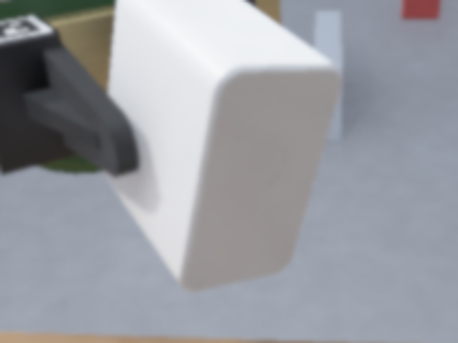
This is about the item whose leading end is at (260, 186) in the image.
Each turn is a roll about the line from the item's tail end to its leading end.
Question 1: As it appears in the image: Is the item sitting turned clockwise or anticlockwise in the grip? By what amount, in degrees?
clockwise, 12 degrees
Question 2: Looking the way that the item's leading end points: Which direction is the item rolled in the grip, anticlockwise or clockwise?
anticlockwise
